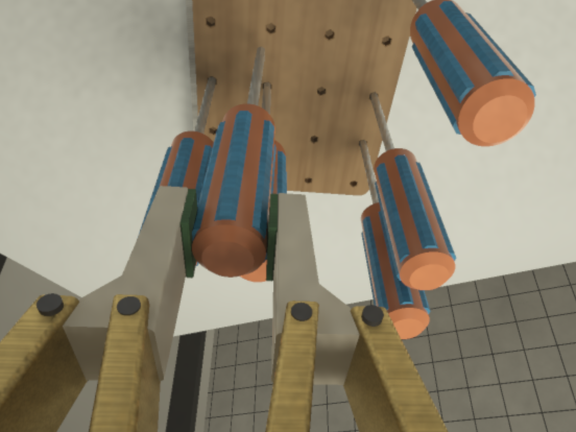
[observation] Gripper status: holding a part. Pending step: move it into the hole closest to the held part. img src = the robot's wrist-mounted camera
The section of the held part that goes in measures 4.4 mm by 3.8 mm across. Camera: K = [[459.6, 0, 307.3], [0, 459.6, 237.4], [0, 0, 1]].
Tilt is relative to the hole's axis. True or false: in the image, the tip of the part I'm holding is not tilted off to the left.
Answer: True
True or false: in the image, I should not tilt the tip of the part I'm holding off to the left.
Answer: False
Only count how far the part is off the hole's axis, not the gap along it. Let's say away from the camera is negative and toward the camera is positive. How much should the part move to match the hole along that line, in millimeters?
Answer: +5 mm
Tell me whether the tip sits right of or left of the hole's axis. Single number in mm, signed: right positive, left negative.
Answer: -4
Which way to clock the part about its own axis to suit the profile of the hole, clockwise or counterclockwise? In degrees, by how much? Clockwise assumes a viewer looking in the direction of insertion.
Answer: Can't tell exactly from this view: probably between 5.0 degrees clockwise and 24.0 degrees counterclockwise. I'd look again from closer, or from another side.
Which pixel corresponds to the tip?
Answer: [261, 50]
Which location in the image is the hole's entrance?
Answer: [270, 28]
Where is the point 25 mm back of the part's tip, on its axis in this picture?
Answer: [257, 72]
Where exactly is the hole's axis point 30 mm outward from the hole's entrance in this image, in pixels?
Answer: [269, 52]
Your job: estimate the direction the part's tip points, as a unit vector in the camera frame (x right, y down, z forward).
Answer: [-0.01, -0.69, 0.73]
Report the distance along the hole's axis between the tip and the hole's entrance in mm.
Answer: 16 mm
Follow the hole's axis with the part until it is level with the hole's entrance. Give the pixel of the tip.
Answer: [262, 38]
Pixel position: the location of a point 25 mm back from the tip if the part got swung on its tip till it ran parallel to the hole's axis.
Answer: [259, 72]
